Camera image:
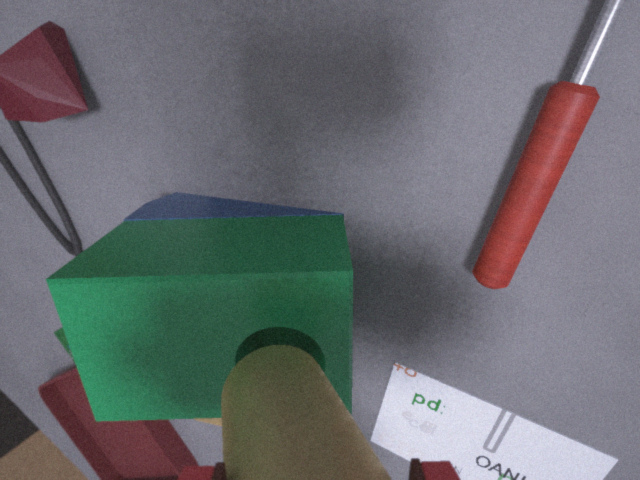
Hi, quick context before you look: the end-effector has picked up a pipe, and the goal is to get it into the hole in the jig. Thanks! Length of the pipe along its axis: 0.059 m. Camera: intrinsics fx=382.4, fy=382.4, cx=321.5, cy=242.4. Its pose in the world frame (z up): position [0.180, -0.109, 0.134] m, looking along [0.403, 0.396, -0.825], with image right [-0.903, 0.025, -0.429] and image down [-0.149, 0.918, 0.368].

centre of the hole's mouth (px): (280, 364)
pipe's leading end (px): (275, 395)
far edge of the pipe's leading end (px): (272, 445)
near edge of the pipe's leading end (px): (278, 344)
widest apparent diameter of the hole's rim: 91 px
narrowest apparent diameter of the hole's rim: 71 px
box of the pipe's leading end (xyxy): [221, 344, 325, 445]
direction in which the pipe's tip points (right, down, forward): [-0.27, -0.10, 0.96]
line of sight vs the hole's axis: 41°
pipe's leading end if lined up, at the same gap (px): (274, 408)
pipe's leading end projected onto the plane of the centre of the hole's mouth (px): (281, 352)
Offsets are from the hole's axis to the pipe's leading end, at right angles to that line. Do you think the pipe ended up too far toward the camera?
Yes
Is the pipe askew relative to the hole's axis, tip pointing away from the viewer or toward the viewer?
away
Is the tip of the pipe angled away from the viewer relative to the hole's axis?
yes
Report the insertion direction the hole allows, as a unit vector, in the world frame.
[0.44, 0.00, -0.90]
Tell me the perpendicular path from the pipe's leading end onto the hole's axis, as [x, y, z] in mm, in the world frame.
[0.5, 4.5, 0.2]
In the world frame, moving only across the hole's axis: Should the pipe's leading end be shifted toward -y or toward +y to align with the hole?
+y
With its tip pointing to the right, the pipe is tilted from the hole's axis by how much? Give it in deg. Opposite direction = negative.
-12
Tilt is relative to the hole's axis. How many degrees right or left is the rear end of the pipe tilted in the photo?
12° right.
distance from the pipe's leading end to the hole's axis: 4.6 mm
